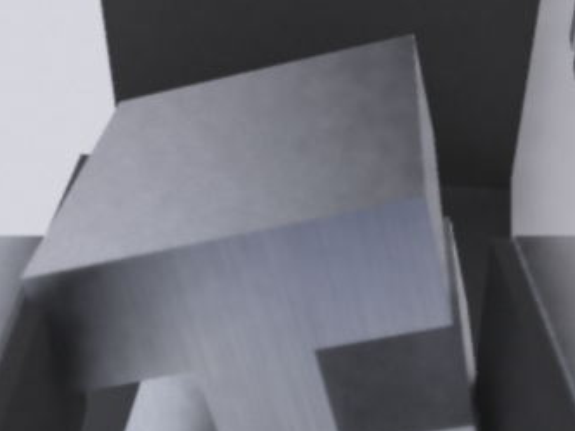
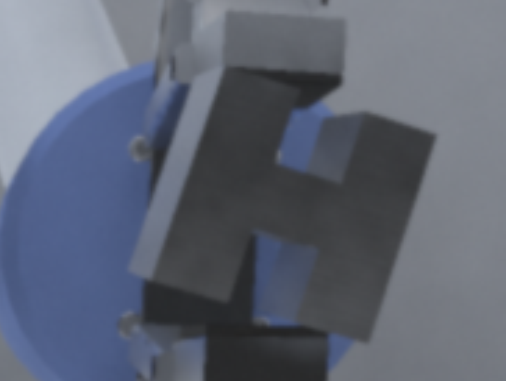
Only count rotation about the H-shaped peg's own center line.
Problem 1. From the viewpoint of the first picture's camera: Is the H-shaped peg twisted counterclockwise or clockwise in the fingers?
counterclockwise
